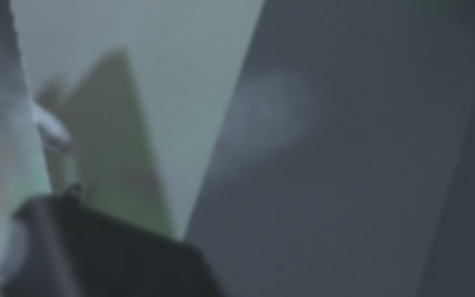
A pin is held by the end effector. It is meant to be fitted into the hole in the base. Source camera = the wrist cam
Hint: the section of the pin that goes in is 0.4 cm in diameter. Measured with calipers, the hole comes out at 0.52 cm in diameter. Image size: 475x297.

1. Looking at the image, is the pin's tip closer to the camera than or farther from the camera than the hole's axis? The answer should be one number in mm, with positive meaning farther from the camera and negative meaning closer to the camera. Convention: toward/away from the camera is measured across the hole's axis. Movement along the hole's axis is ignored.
-4.3
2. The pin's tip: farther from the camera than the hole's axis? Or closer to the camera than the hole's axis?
Closer
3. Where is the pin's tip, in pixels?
[86, 158]
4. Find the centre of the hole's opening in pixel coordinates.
[69, 202]
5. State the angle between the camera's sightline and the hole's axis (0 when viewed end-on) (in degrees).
63 degrees
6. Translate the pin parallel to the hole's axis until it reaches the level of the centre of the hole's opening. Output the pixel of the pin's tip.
[103, 166]
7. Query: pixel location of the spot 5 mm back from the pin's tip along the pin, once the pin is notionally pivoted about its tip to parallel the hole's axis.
[52, 142]
